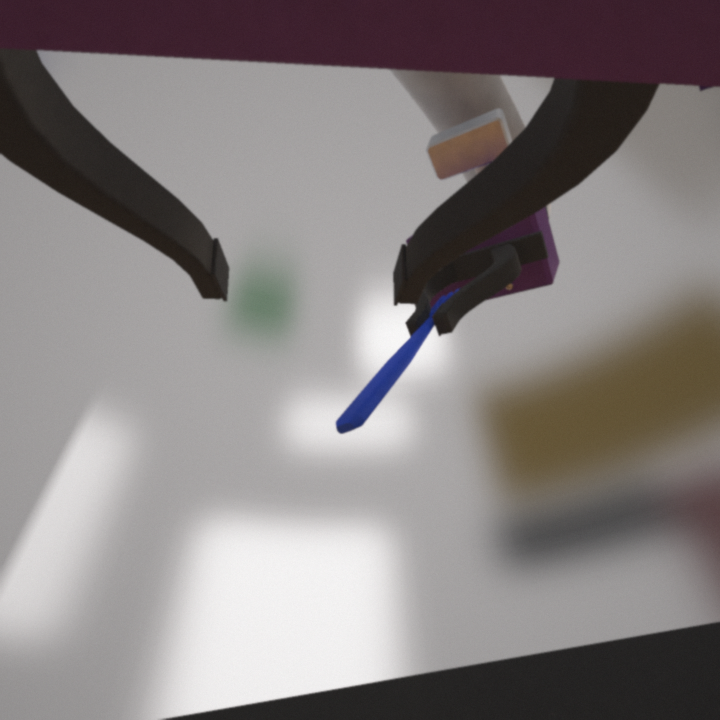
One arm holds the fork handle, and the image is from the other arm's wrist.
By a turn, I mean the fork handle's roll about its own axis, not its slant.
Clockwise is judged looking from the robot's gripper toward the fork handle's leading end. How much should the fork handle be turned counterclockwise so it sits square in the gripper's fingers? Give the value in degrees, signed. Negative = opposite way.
+10.8
